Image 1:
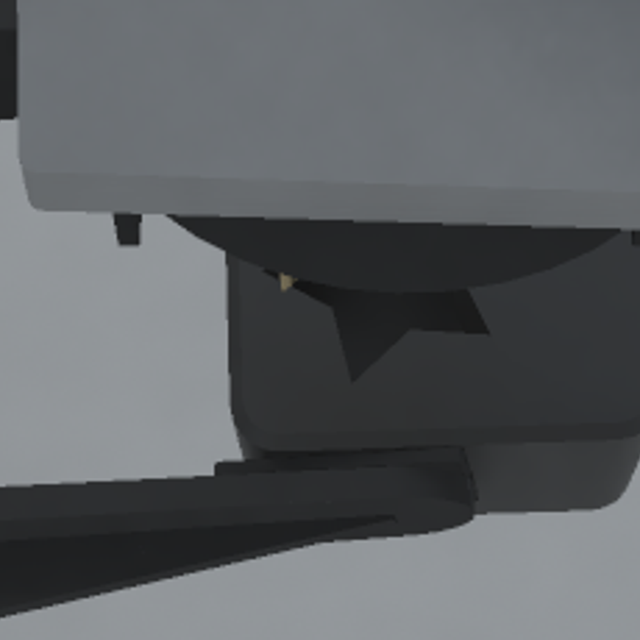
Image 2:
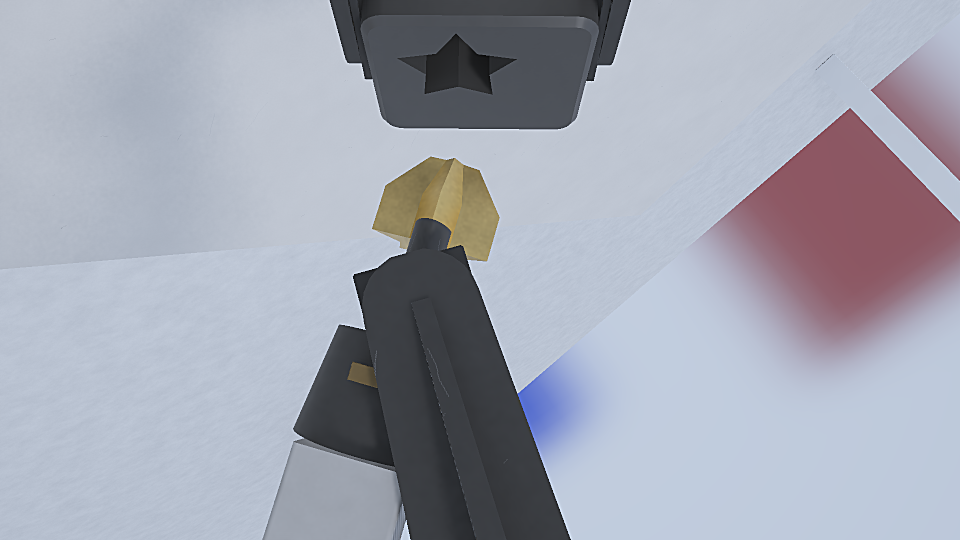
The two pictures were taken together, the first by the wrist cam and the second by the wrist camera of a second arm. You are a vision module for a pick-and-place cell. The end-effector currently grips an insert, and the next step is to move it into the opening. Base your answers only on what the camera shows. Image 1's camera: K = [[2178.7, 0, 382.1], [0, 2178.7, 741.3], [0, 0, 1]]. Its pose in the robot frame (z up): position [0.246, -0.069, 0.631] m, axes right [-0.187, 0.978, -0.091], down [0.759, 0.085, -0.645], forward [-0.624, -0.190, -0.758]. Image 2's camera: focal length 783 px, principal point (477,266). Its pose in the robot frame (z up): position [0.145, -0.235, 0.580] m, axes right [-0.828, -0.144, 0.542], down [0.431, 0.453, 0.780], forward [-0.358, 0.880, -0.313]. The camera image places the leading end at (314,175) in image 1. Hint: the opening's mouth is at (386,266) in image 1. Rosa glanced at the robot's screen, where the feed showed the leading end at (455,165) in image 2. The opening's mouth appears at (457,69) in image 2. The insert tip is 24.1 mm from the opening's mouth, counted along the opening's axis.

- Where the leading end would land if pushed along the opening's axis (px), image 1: (323,268)
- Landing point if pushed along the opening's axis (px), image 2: (457,51)
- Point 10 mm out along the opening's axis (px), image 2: (456,113)
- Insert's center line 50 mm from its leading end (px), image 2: (375,430)
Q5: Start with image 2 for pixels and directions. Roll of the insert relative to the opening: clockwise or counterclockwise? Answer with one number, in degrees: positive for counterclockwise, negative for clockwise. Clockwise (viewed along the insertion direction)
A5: -1.9
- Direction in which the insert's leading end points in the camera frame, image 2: [0.27, -0.95, 0.16]
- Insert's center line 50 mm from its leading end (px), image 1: (394,88)
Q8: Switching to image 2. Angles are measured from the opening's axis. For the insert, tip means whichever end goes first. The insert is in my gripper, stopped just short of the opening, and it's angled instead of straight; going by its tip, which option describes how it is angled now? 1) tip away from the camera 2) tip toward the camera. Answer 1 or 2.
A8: 2
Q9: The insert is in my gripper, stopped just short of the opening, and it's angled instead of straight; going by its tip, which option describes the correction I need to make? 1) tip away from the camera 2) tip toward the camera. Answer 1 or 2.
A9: 1
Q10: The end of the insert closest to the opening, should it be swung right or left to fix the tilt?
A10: It should be swung left.
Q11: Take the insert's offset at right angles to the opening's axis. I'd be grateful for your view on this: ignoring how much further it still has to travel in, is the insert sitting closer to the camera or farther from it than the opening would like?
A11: closer
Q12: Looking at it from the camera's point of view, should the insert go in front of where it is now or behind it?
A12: behind
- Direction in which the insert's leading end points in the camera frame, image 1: [-0.14, -0.14, 0.98]
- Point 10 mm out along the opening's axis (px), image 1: (386,230)
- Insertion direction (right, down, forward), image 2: [0.01, -0.96, 0.30]
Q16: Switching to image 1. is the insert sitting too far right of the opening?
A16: no
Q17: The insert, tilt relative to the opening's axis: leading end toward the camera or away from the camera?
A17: Away
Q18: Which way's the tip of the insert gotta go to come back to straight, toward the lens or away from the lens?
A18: Toward
